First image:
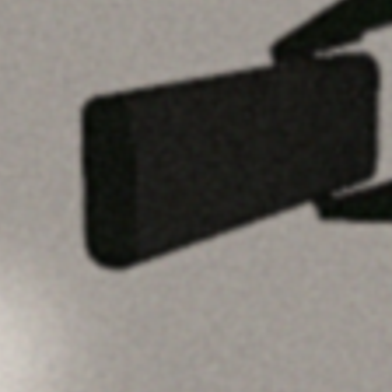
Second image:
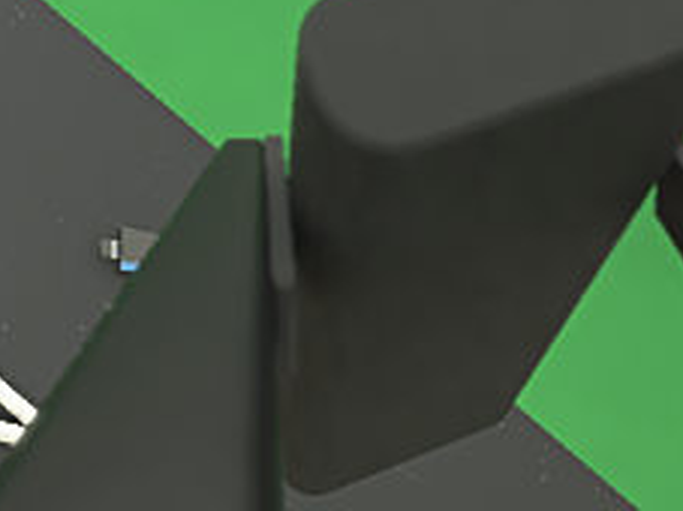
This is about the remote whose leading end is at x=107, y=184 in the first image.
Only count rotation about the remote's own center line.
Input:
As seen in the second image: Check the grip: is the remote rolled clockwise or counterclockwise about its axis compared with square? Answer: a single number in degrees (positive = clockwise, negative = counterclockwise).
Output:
-19

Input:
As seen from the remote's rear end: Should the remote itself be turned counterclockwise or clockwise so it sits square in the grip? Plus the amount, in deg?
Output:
19° clockwise
